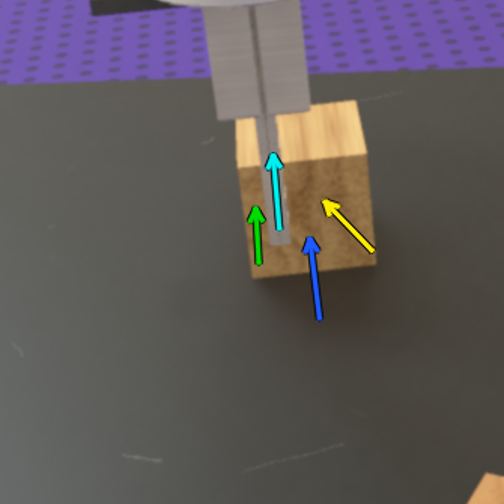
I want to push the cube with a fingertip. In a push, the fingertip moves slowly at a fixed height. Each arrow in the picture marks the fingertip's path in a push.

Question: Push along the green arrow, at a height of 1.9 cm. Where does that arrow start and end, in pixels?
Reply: From (258, 262) to (255, 208)

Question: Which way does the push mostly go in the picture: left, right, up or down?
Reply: up

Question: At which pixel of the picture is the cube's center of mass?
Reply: (304, 188)

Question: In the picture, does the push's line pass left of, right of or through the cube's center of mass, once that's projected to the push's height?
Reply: Left of it

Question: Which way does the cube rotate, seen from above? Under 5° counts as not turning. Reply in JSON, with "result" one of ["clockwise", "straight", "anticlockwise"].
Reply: {"result": "clockwise"}
